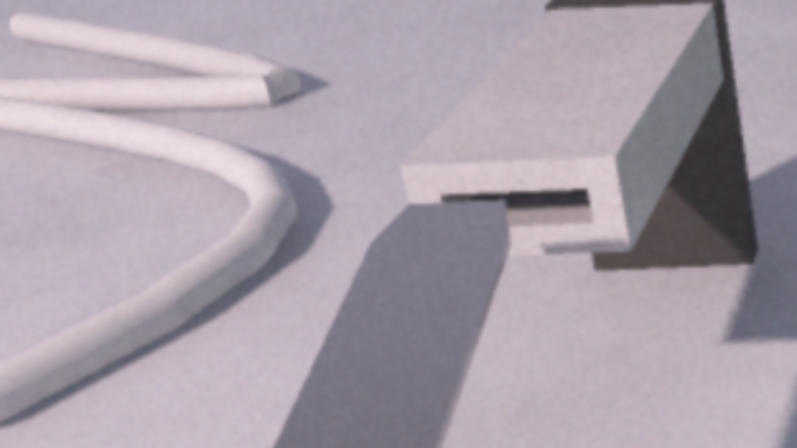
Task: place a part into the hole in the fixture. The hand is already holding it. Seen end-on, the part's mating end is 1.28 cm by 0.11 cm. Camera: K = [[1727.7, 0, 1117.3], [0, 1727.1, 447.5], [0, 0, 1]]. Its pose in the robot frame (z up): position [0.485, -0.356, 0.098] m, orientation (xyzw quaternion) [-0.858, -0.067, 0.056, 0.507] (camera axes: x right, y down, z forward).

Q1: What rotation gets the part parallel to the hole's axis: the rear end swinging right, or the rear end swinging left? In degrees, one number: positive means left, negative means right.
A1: 4

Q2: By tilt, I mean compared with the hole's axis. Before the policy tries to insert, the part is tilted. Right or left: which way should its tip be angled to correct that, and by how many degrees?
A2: Right, 4 degrees

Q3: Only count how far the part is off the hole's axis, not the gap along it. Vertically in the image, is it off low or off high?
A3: High

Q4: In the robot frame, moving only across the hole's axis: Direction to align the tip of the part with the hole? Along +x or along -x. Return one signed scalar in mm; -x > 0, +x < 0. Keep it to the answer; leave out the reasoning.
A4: -1.7

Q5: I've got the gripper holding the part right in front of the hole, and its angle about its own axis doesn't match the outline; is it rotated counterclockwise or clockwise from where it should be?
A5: It's rotated 2° clockwise from where it should be.

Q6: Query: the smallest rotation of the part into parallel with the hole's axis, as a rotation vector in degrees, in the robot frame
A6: [-7, -2, -4]

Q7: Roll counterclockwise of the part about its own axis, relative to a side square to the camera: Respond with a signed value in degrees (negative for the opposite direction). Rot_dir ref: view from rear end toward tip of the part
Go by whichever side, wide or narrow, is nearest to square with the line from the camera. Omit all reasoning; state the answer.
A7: 29

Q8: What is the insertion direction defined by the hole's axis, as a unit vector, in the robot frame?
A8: [-0.21, 0.98, 0.00]

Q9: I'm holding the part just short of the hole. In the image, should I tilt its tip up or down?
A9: Down

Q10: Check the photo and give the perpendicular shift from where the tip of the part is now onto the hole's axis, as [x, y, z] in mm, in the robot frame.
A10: [1.7, 0.4, -5.2]

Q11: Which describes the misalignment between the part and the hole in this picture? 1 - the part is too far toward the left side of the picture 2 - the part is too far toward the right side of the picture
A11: 1

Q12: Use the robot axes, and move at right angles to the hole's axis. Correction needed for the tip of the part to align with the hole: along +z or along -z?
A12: -z
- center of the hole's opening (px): (517, 208)
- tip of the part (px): (457, 204)
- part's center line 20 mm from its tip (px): (415, 307)
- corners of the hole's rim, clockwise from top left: (439, 194), (587, 188), (594, 223), (447, 229)
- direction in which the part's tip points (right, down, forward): [-0.12, -0.58, 0.81]
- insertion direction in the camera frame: [-0.04, -0.48, 0.88]
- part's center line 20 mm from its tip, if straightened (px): (392, 283)
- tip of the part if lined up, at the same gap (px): (486, 251)
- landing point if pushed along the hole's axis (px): (491, 163)
